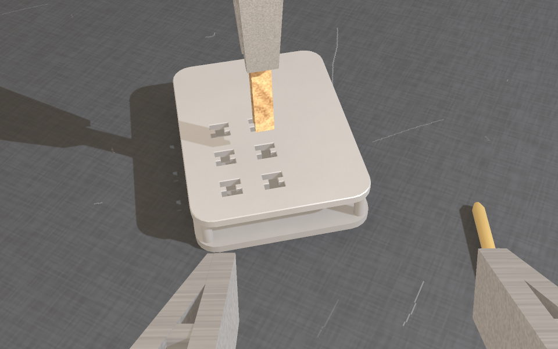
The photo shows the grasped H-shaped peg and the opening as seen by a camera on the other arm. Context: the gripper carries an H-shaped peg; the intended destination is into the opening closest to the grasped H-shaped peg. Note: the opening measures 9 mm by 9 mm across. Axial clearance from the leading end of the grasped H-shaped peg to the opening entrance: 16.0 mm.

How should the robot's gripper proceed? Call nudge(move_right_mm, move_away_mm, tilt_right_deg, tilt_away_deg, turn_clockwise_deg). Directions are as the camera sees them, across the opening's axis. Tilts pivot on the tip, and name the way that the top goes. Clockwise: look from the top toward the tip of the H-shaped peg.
nudge(0.1, -0.3, 0, 0, 0)
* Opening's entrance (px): (265, 150)
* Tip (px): (263, 125)
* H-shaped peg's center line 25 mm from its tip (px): (260, 81)
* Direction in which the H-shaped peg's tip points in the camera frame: [0.03, 0.69, 0.73]
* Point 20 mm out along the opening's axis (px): (263, 118)
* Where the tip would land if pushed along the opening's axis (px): (265, 150)
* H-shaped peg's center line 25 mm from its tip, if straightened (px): (260, 81)
